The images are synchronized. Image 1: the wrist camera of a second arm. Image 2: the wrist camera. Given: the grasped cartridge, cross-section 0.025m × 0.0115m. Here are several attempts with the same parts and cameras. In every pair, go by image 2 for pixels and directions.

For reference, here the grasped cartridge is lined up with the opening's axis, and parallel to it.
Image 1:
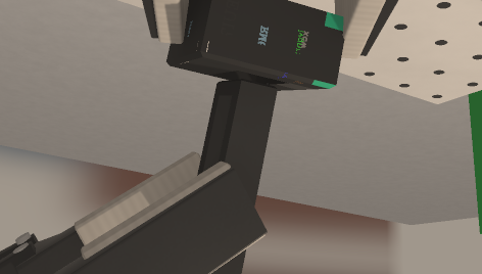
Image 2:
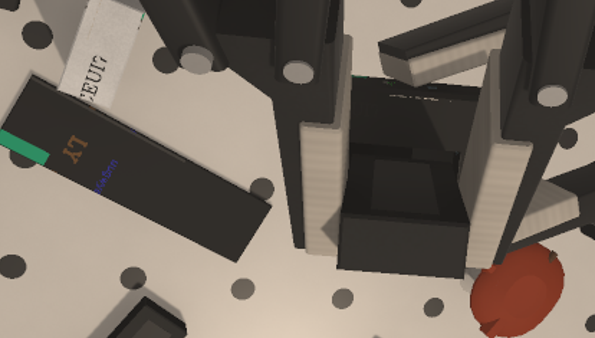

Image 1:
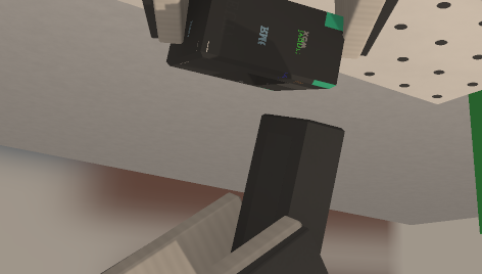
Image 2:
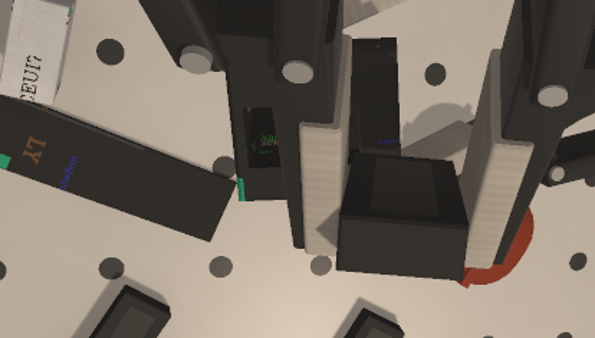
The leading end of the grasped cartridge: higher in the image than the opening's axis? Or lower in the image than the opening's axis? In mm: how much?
Lower, 8.4 mm
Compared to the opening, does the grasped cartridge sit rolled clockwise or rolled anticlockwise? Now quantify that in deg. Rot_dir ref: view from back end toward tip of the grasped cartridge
Clockwise, 7°
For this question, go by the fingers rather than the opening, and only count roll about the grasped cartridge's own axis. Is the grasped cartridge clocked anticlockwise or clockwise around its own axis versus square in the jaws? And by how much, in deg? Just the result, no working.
0°
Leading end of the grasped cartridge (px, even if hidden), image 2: [401, 177]
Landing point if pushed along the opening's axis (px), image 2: [401, 166]
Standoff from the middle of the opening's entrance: 10.4 mm

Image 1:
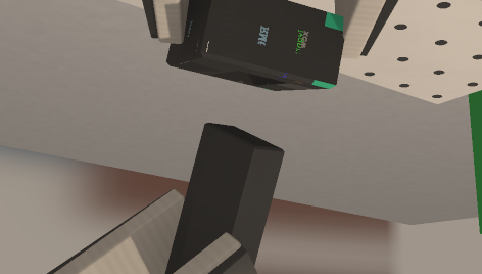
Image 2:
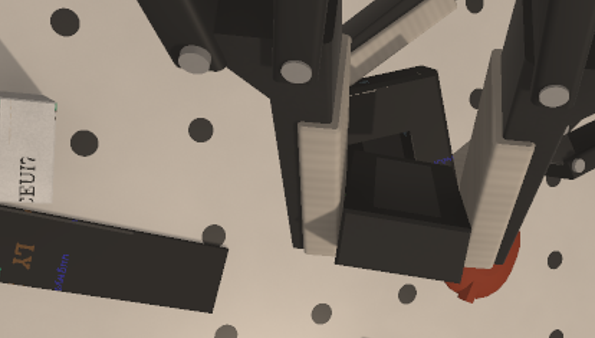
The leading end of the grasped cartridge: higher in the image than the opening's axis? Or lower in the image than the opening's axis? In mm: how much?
Higher, 1.1 mm
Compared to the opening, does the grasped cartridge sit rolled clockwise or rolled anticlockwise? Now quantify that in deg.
Clockwise, 21°
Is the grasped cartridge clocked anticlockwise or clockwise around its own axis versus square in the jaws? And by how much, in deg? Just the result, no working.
Clockwise, 5°
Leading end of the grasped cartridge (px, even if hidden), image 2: [399, 179]
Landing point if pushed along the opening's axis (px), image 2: [387, 166]
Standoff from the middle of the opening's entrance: 17.2 mm
